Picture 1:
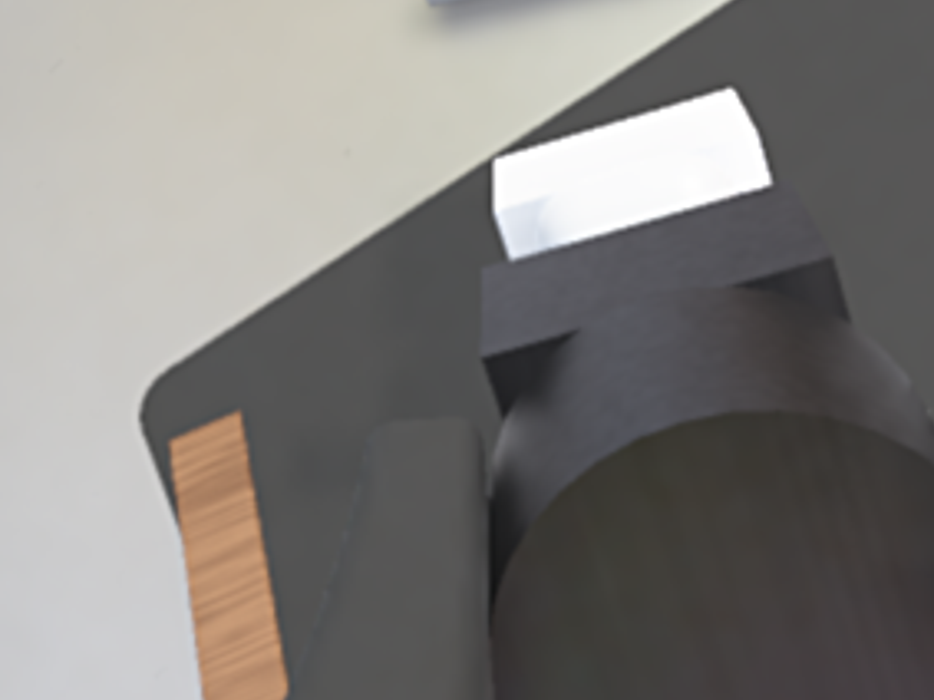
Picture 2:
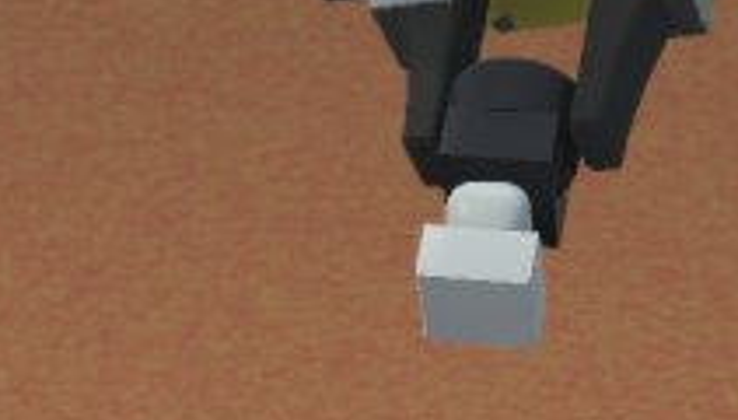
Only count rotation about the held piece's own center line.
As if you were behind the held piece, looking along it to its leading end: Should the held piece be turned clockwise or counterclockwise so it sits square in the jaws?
clockwise
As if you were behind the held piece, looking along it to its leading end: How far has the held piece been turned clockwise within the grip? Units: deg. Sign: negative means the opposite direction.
-14
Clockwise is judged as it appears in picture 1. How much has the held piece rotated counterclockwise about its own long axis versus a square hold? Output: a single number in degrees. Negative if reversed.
14
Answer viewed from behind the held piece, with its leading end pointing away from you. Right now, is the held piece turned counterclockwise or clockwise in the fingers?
counterclockwise
